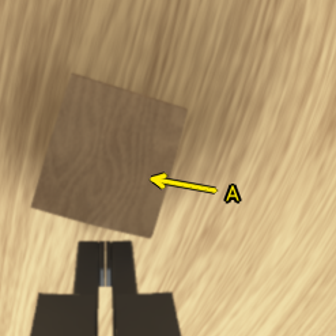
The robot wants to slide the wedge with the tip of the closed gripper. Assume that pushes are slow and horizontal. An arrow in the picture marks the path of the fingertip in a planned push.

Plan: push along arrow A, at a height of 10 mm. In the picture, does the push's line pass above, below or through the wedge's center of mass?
Through it

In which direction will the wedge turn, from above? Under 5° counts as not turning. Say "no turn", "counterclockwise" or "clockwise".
no turn
